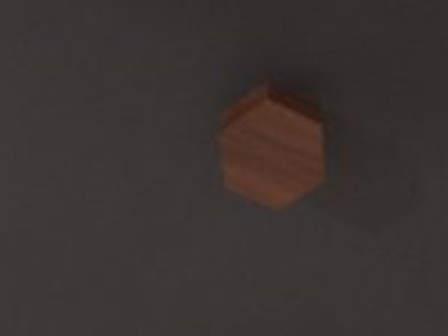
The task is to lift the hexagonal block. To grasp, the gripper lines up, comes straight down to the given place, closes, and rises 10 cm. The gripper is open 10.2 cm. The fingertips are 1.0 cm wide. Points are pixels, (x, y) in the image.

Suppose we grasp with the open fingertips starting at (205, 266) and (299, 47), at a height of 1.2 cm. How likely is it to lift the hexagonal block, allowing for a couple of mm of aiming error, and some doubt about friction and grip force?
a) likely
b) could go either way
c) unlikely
a
